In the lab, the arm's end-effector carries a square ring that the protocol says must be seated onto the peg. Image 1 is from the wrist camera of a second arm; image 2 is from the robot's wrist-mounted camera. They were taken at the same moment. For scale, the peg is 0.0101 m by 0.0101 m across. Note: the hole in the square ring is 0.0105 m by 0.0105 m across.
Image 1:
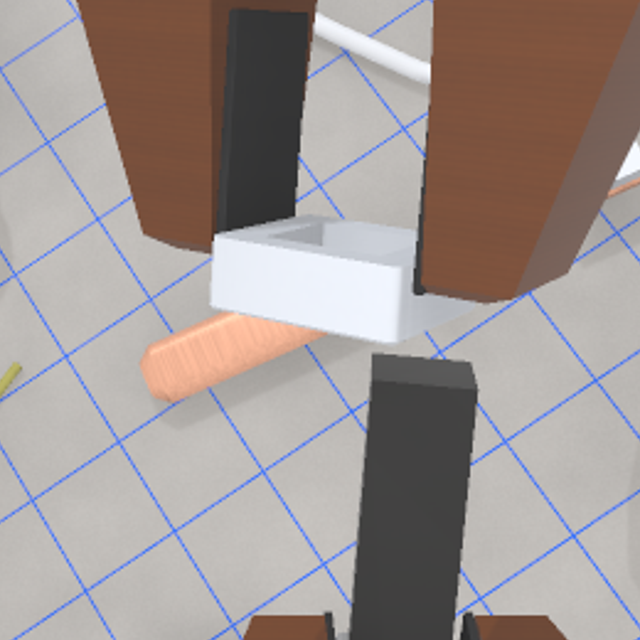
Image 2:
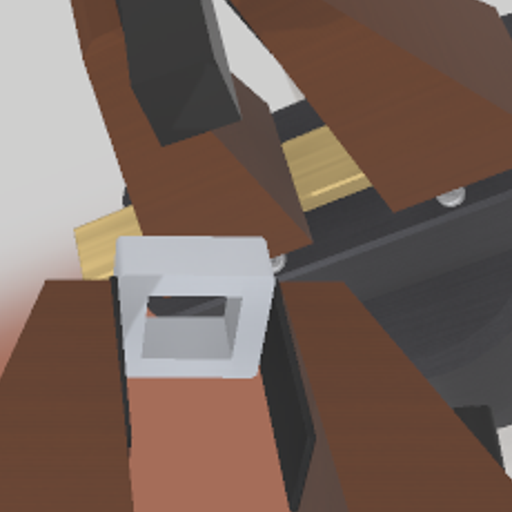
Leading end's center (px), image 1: x=344, y=309
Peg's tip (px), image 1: x=423, y=370
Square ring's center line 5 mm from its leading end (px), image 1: x=349, y=251
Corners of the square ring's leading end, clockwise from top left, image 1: x=205, y=308, x=304, y=278, x=477, y=310, x=394, y=347
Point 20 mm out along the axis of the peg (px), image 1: x=441, y=170
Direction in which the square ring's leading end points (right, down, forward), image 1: [-0.05, 0.98, 0.19]
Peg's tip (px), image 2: x=187, y=103
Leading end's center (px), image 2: x=184, y=286
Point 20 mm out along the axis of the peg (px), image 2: x=210, y=228
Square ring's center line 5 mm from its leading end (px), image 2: x=189, y=320
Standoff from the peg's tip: 0.0097 m
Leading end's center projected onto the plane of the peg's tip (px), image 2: x=175, y=226
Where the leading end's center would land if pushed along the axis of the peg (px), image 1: x=335, y=418
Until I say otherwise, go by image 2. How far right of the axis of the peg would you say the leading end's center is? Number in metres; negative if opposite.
-0.0039
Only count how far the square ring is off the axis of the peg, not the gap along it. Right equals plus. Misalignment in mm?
-3.9 mm
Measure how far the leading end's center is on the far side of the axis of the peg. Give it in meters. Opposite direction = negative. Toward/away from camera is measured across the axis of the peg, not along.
0.0193
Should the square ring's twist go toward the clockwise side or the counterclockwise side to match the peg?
counterclockwise
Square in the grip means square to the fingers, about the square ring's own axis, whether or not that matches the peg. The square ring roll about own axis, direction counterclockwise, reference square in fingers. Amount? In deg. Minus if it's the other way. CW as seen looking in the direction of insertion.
0
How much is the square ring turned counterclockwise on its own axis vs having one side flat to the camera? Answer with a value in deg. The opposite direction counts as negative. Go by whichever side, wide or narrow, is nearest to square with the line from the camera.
-11
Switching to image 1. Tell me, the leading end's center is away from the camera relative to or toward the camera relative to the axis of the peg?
Toward
